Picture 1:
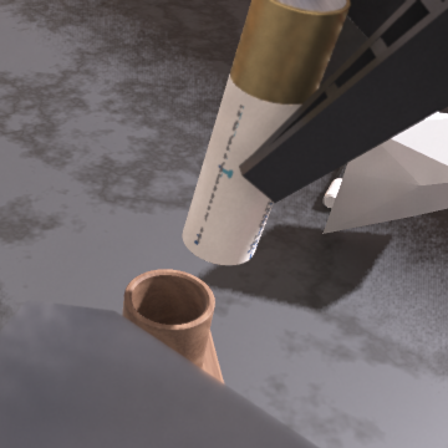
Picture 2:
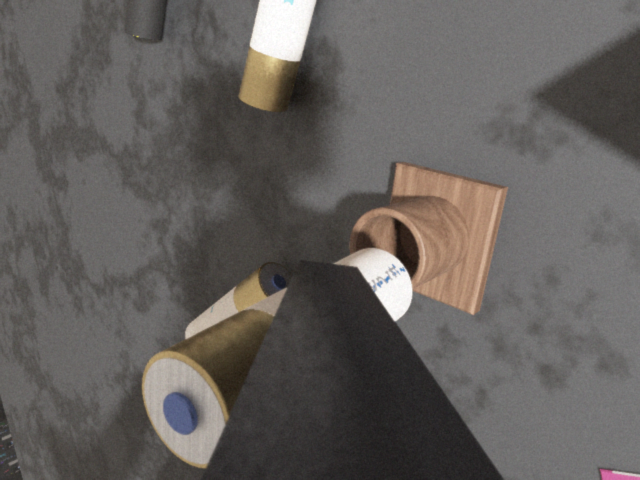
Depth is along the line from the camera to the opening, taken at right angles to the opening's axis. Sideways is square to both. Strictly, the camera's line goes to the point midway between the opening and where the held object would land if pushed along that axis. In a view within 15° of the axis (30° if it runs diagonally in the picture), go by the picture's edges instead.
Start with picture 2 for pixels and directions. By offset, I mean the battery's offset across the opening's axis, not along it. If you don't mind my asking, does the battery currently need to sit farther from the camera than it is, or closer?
farther

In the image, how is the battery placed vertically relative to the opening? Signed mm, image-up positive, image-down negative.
-8 mm

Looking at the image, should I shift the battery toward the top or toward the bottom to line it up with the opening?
Shift it toward the top of the image.

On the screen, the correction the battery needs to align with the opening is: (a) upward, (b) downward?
(a) upward

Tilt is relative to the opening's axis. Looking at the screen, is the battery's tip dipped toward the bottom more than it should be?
No

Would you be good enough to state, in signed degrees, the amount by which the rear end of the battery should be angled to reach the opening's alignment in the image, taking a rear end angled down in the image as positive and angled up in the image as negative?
-5°

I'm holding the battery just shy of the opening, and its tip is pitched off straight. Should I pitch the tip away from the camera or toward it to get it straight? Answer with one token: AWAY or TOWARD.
TOWARD

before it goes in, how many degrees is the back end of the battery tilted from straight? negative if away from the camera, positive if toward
+5°

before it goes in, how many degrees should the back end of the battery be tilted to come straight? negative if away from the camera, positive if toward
-5°
